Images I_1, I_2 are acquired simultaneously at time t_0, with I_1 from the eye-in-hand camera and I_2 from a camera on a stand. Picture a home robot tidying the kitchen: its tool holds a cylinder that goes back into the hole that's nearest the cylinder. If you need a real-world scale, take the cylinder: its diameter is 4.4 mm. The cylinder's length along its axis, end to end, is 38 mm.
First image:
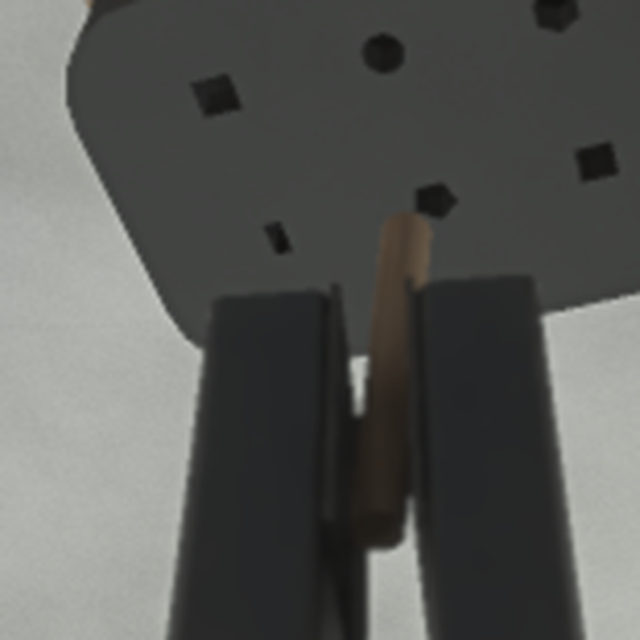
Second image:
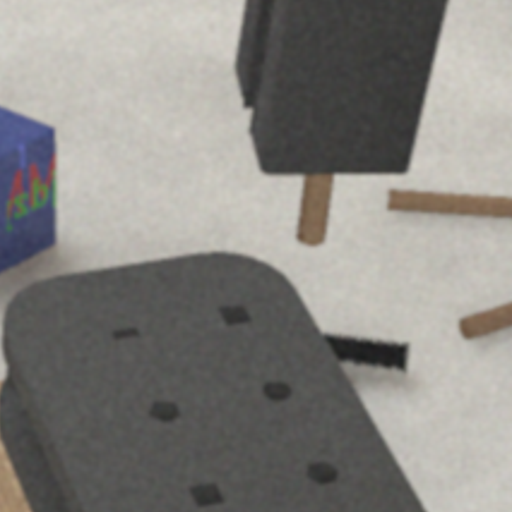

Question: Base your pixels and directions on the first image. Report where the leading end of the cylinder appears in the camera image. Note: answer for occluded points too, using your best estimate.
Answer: [406, 232]
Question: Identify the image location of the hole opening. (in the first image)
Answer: [383, 53]
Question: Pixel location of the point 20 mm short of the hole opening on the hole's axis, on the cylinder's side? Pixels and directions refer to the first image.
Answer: [377, 152]
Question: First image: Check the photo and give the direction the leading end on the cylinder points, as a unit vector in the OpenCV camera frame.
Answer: [0.00, -0.68, 0.73]
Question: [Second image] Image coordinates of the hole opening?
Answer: [277, 391]
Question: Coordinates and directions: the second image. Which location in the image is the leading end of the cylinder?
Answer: [310, 237]
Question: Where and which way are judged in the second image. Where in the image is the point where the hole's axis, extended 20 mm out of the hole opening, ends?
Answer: [292, 296]
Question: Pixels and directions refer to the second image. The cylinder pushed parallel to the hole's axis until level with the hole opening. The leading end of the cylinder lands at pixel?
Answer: [282, 404]
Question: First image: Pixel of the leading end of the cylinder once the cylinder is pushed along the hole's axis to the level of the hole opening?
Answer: [412, 49]
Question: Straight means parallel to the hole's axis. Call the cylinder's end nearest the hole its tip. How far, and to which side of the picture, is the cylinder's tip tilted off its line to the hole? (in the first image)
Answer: 2° to the right
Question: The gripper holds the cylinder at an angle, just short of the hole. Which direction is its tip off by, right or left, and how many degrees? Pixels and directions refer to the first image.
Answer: Right, 2 degrees
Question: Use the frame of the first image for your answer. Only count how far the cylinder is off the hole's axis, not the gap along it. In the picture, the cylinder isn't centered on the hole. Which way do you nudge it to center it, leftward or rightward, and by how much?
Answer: Leftward, 3 mm
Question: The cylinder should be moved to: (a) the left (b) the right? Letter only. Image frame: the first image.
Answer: a
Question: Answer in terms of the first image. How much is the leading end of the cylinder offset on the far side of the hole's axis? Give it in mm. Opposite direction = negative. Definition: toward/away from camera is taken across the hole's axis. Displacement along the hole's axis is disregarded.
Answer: -1
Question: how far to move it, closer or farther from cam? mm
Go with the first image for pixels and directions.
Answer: farther, 1 mm
